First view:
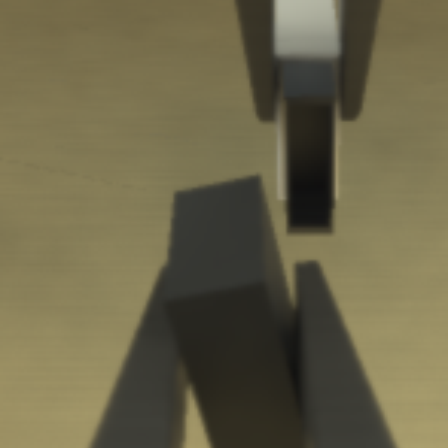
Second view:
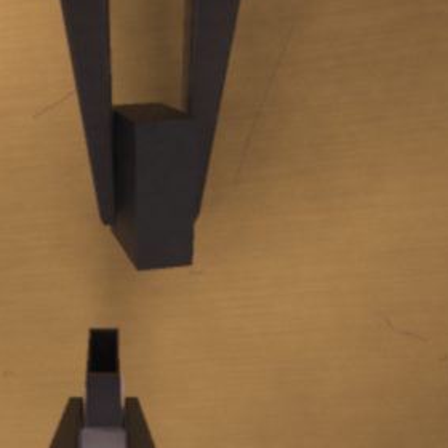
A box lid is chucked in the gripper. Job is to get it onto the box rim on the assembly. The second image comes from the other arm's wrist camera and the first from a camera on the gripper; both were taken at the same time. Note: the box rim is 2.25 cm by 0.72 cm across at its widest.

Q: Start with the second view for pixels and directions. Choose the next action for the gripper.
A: Twist the box lid 11.0° clockwise, as seen from its tail end. Move the box lid 9.4 mm to the left and 3.8 mm nearer to the camera. Then guide it straight on.
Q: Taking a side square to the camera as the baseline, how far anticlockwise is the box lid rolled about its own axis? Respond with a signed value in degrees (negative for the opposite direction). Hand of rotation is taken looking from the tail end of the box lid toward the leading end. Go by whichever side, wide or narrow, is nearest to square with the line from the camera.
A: 14.1
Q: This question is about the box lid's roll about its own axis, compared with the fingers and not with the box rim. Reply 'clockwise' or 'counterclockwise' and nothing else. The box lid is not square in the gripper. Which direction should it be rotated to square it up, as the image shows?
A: clockwise
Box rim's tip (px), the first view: (310, 167)
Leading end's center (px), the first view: (240, 269)
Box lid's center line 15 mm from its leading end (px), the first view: (241, 335)
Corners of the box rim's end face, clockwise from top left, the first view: (284, 96), (336, 95), (334, 234), (286, 235)
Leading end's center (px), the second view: (148, 247)
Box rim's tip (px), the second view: (103, 350)
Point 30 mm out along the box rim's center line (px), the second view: (102, 214)
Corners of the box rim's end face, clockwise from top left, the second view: (89, 328), (118, 328), (119, 375), (85, 375)
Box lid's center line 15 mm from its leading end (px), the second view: (148, 170)
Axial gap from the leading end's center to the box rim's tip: 22.3 mm
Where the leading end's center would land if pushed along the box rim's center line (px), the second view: (144, 342)
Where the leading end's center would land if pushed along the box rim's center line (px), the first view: (245, 191)
